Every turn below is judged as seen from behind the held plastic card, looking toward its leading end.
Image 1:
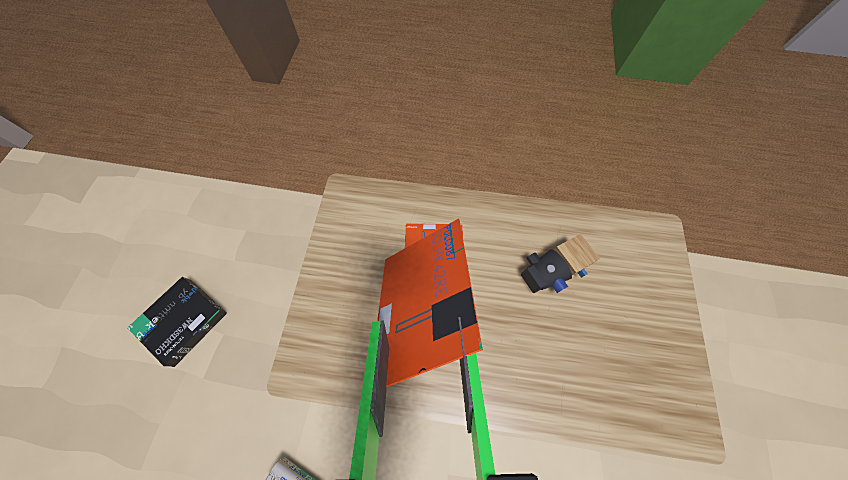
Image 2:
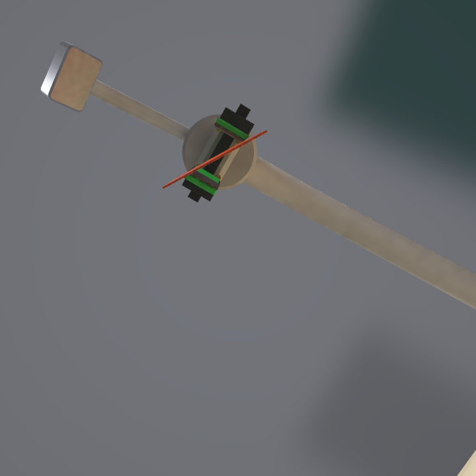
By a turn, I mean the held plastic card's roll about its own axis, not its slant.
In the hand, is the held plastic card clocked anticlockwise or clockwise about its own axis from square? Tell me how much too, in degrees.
31° anticlockwise
